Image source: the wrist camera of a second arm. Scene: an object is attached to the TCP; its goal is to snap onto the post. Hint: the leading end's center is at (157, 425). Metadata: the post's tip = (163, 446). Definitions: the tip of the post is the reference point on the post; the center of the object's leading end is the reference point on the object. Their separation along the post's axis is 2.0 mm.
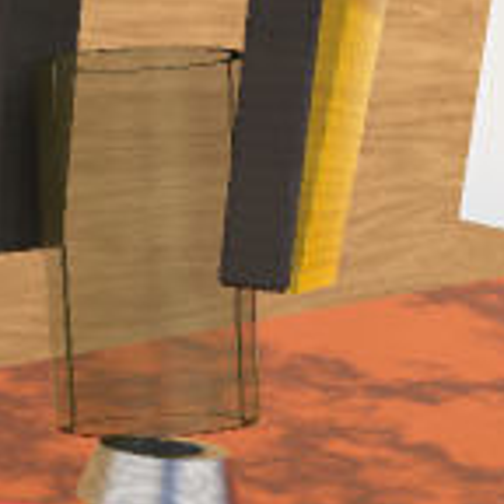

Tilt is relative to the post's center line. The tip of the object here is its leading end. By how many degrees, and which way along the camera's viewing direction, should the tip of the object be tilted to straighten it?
3.5° away from the camera
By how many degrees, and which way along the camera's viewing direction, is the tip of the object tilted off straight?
3.5° toward the camera
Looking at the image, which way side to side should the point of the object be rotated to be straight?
Left
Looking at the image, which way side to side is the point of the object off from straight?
Right
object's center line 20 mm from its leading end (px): (148, 227)
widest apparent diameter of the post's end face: 131 px
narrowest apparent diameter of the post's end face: 24 px
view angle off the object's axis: 83.7°
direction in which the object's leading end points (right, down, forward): [0.04, 0.98, 0.22]
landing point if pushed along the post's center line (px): (155, 444)
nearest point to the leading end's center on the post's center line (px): (165, 427)
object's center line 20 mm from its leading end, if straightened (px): (176, 228)
